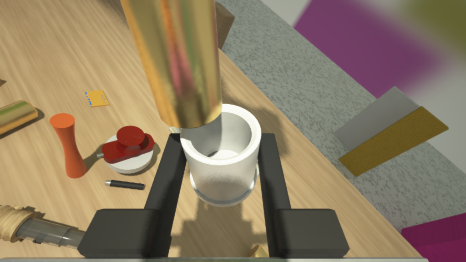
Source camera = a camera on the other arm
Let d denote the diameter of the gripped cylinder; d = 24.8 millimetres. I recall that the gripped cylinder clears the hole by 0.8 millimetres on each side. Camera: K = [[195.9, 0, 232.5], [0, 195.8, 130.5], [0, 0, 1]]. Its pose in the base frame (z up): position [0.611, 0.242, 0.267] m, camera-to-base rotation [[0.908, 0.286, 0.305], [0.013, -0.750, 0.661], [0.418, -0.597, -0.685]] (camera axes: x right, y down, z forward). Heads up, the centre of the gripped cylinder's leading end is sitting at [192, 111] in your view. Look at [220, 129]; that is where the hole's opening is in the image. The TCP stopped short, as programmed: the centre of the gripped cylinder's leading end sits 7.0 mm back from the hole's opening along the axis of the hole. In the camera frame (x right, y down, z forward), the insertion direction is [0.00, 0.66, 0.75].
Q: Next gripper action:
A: Swing the gripped cylinder's back end 7° toward the camera, pivoting on its tip. Move the gripped cylinder 10.5 mm right and 5.5 mm toward the camera. Then push it straight in.

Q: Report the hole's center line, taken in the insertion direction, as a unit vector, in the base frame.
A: [0.42, 0.00, -0.91]

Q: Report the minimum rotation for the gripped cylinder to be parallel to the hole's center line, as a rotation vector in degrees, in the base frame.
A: [6, 1, 3]

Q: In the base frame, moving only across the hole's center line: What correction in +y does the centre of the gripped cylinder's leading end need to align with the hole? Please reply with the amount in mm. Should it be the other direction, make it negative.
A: -3.3

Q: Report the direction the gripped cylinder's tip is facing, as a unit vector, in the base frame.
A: [0.44, -0.12, -0.89]
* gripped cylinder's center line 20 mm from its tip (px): [182, 63]
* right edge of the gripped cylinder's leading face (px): [217, 108]
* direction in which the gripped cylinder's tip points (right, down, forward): [0.02, 0.75, 0.67]
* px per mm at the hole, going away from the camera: 1.8
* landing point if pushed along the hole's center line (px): [194, 123]
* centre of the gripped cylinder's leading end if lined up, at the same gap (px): [220, 117]
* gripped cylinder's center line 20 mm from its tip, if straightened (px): [182, 67]
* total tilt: 7°
